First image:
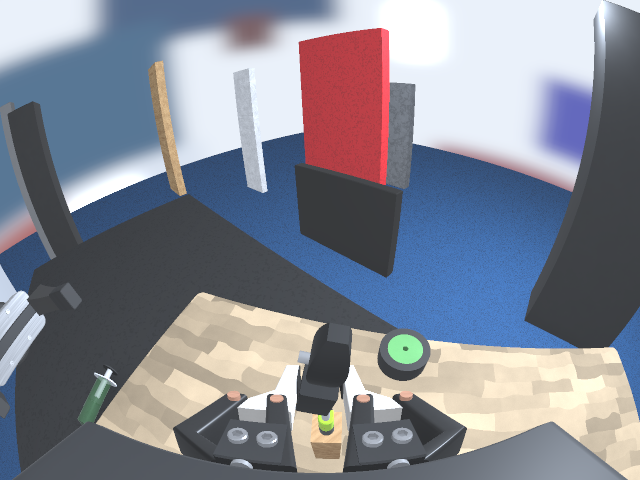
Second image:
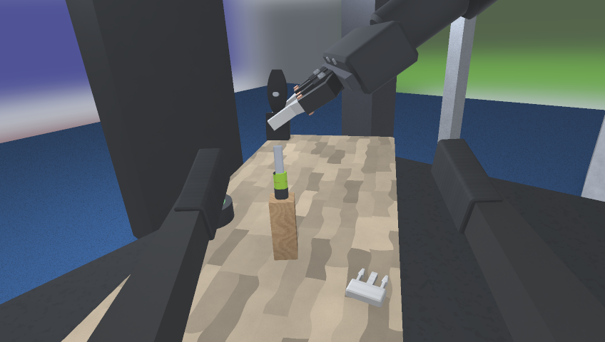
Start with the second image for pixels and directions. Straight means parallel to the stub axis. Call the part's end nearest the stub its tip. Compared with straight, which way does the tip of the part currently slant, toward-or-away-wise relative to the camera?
Toward the camera

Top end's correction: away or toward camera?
toward

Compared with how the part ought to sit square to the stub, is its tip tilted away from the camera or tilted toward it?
Toward it

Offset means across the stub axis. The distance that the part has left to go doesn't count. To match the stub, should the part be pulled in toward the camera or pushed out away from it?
Pushed out

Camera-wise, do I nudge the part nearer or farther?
farther

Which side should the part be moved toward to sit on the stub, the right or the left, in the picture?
left

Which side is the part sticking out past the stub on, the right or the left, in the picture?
right

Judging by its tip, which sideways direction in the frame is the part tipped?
Left
